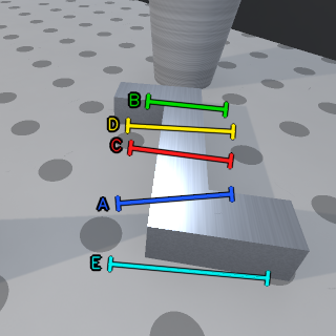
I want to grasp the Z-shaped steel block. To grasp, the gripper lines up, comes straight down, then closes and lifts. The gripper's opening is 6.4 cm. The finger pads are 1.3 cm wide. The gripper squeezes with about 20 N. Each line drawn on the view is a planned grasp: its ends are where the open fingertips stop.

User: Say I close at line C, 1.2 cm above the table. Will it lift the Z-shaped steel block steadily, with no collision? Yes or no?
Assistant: Yes
